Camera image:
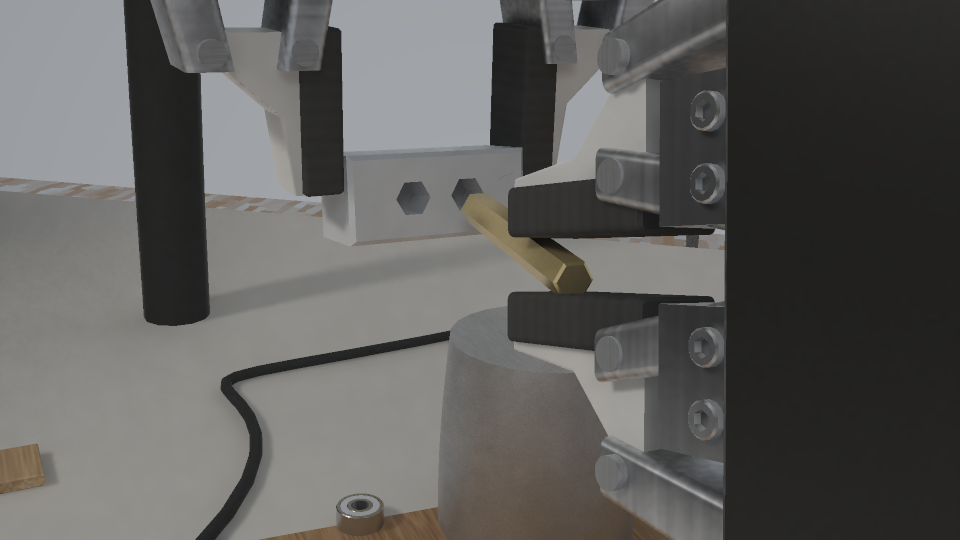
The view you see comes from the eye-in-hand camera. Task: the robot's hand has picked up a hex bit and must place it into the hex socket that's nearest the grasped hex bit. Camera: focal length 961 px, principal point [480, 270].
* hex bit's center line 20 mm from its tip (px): [516, 237]

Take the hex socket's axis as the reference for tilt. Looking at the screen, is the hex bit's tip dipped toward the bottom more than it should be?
No
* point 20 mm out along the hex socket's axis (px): [520, 203]
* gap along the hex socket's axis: 6.2 mm
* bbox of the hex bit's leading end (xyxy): [461, 192, 492, 222]

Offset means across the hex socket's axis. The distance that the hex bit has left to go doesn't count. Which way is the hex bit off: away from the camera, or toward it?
toward

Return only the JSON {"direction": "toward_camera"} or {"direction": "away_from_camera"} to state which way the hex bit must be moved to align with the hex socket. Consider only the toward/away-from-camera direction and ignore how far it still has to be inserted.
{"direction": "away_from_camera"}
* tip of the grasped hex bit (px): [477, 207]
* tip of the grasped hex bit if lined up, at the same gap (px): [483, 196]

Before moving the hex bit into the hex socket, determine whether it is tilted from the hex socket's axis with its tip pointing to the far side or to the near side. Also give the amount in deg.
6.6° to the far side

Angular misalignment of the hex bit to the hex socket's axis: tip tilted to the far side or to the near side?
far side
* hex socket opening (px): [467, 194]
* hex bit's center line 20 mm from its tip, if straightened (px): [533, 218]
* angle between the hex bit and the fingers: 22.1°
